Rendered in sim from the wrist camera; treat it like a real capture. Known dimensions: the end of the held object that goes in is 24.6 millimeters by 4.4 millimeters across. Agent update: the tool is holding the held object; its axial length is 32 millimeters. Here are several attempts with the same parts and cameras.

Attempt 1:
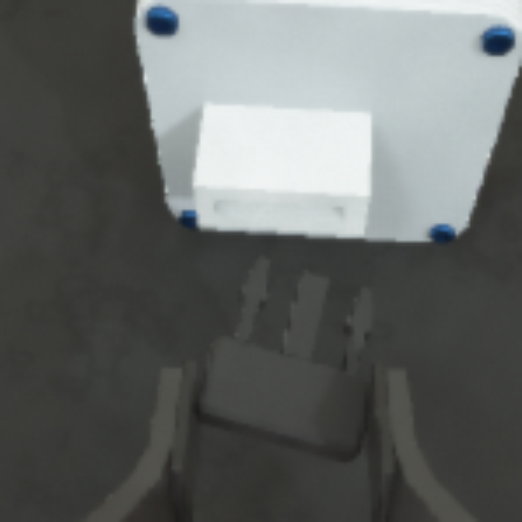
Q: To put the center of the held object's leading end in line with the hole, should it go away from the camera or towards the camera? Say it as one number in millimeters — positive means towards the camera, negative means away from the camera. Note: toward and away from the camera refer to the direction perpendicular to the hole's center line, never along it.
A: -4.0
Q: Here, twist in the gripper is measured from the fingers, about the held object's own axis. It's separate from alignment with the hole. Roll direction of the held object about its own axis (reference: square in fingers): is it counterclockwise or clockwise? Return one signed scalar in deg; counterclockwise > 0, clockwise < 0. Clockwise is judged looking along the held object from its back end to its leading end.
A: -10
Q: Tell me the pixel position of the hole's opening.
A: (281, 211)

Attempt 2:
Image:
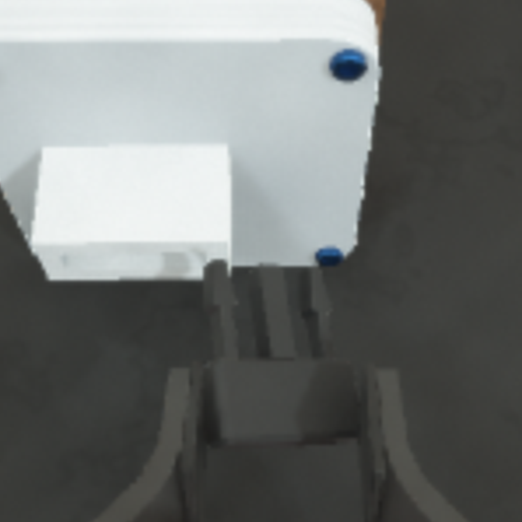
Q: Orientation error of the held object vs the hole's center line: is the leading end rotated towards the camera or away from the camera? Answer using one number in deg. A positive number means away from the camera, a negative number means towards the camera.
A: -9
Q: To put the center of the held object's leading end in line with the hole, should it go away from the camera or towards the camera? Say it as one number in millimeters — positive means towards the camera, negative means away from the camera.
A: -3.4
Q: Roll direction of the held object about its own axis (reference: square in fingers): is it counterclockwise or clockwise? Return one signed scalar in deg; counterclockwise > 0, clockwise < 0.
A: -32
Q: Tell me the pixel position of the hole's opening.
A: (135, 261)

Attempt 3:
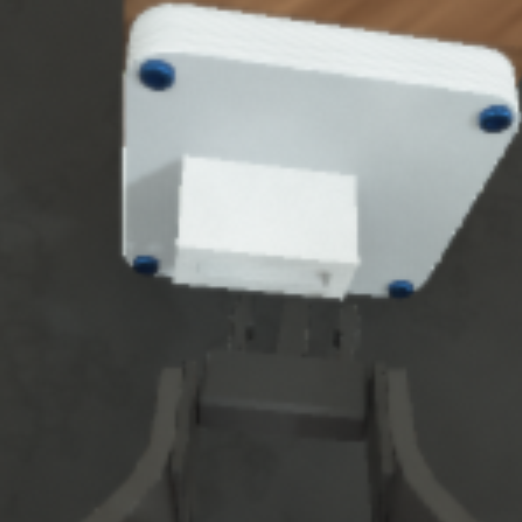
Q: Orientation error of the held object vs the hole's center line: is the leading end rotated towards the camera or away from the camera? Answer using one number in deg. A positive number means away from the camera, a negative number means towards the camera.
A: 24
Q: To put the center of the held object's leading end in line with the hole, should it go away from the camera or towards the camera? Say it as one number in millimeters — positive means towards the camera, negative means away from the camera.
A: 5.0
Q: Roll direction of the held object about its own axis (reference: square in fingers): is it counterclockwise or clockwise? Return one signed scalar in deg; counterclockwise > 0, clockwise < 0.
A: -1
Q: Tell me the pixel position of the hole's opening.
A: (264, 273)

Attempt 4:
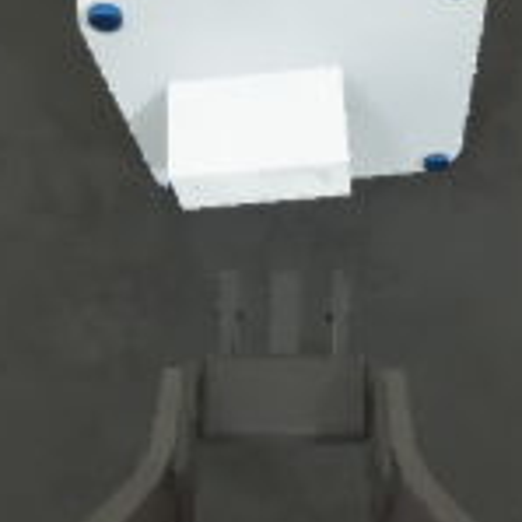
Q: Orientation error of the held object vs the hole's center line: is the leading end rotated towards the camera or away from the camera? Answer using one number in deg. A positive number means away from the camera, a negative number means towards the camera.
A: 9
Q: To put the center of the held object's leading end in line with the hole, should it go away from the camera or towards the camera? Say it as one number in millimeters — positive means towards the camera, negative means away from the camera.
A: -1.7
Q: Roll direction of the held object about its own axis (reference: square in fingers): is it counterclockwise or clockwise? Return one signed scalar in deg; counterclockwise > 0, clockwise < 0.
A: 0
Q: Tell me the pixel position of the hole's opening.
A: (262, 185)

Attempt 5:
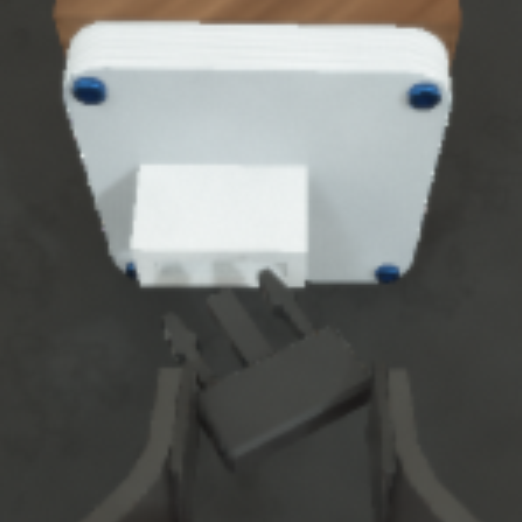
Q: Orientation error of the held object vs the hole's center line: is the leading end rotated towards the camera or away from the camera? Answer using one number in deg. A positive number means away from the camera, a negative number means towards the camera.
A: 11
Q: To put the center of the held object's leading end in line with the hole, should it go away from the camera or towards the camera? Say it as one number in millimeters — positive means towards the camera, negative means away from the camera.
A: -7.3
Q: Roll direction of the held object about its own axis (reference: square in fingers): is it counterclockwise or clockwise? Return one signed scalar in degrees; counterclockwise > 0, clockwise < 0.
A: 2
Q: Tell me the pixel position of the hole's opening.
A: (221, 268)

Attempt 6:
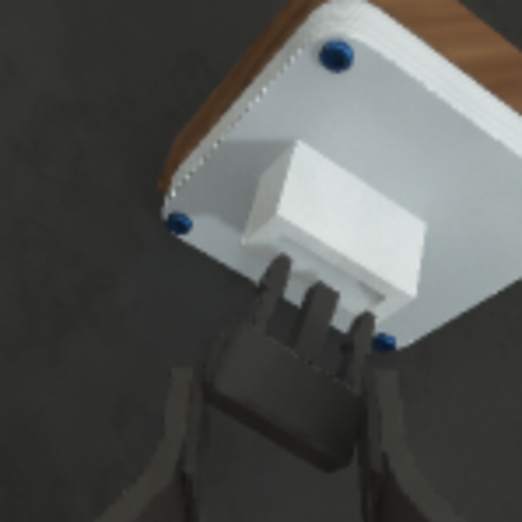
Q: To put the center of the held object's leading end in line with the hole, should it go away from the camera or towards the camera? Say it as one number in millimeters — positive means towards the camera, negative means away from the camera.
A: -5.3
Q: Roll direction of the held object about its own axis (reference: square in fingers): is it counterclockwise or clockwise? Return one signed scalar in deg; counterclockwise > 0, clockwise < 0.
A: -33
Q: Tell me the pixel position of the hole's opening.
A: (328, 272)

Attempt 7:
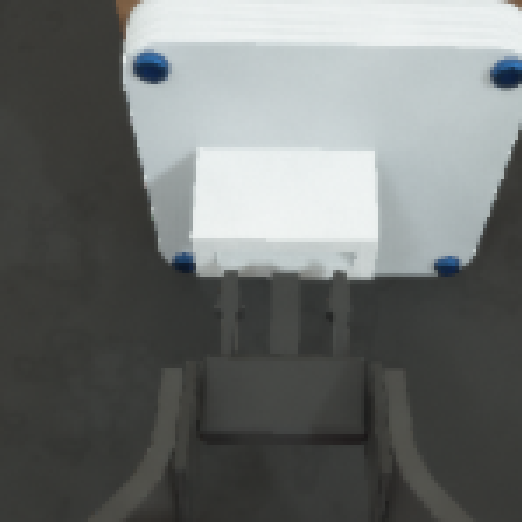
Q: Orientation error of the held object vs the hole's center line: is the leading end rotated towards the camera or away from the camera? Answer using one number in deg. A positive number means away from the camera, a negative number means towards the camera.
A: 0
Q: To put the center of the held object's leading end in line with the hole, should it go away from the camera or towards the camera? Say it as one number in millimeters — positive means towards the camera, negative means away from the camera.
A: 0.0
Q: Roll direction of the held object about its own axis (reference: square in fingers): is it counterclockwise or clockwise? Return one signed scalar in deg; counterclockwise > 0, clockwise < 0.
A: 0
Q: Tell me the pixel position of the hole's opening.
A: (285, 259)

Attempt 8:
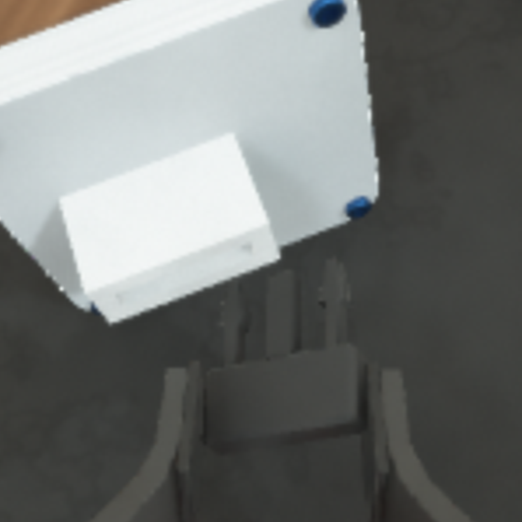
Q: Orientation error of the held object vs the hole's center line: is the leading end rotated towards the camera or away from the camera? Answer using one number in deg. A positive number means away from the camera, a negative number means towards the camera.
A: 4
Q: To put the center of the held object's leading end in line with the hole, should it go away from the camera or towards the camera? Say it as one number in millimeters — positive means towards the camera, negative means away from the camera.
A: 6.0
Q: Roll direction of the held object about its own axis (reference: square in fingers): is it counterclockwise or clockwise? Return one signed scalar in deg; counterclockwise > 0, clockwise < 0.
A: 25
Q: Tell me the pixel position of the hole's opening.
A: (186, 275)
